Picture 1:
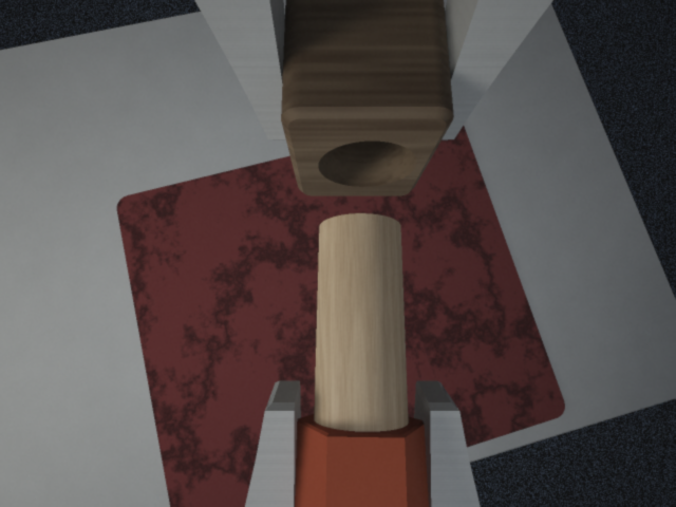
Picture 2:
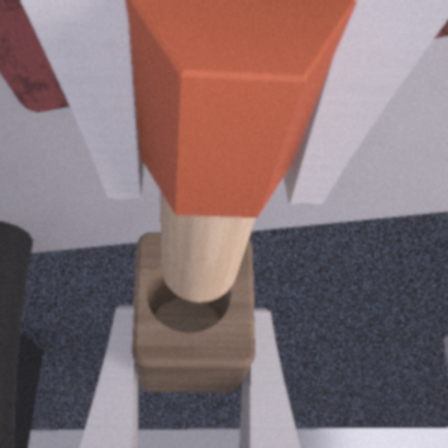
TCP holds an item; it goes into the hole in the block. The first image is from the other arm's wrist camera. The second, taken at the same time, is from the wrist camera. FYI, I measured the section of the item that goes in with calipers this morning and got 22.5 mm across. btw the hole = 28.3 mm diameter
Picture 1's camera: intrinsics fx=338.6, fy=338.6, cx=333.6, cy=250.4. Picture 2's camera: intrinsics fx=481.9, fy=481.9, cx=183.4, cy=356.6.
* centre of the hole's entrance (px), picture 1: [366, 167]
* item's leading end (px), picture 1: [359, 228]
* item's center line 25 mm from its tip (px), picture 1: [360, 319]
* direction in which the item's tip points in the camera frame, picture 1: [0.02, -0.97, 0.26]
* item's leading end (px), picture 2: [199, 266]
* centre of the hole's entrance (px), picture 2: [188, 293]
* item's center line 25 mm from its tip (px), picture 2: [206, 221]
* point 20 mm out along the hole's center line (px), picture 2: [191, 263]
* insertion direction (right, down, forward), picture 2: [-0.02, 0.30, 0.95]
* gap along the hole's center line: 18.5 mm
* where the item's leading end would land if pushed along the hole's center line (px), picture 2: [196, 293]
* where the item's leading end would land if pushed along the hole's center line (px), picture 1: [358, 167]
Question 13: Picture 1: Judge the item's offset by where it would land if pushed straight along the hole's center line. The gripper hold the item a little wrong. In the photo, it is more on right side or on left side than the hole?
Left side
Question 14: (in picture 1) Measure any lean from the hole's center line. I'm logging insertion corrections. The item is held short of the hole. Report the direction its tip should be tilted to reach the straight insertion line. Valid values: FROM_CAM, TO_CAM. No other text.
TO_CAM
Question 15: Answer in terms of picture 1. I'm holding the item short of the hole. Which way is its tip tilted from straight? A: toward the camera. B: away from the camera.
B
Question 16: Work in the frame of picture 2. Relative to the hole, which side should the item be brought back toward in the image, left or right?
Left
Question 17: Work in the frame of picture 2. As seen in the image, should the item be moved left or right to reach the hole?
Left
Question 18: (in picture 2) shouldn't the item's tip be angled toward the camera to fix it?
yes
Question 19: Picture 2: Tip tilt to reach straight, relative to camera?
2.2° toward the camera.
